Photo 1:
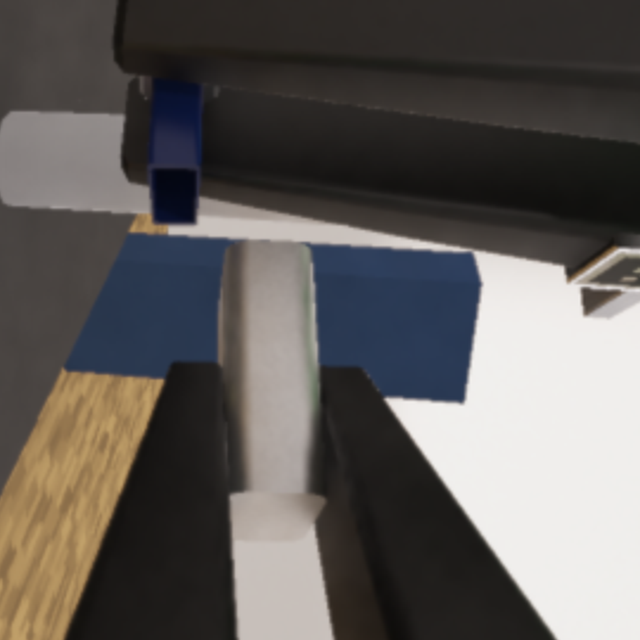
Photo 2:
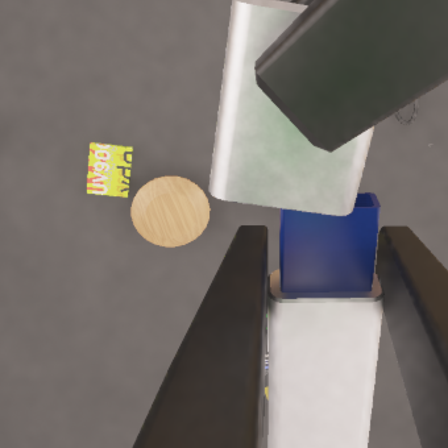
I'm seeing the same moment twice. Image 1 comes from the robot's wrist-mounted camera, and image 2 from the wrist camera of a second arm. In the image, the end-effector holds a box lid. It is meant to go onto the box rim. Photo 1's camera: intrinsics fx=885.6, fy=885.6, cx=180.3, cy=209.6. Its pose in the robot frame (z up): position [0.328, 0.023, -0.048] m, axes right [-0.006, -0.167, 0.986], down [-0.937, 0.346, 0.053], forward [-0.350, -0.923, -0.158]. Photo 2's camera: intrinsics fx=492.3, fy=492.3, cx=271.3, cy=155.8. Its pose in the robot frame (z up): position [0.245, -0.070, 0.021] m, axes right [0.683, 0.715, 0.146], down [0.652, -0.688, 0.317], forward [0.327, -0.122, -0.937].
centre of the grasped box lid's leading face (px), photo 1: (261, 284)
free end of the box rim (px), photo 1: (174, 197)
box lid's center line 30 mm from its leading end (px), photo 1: (267, 517)
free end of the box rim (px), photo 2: (329, 200)
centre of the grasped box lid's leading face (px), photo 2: (280, 193)
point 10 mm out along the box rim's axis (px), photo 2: (331, 153)
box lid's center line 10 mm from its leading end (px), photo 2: (291, 139)
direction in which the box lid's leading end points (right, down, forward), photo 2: [-0.16, 0.91, 0.39]
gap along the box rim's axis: 7.8 mm
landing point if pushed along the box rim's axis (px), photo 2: (280, 233)
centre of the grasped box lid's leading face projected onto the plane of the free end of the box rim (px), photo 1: (261, 229)
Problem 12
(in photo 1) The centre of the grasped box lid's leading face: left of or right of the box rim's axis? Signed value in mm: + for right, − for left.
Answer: 11.5
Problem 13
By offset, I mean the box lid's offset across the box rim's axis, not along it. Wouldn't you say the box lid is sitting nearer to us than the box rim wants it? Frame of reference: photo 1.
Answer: No
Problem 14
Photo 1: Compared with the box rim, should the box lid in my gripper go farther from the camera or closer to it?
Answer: It should go closer to the camera.
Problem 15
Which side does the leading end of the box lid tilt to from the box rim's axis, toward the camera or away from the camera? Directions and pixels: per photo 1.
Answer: away
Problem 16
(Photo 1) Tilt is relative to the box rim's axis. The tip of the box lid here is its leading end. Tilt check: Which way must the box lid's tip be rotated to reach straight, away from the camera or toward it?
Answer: The tip must be rotated 9.2° toward the camera.
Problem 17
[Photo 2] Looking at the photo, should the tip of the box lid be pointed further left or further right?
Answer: It should be pointed further right.
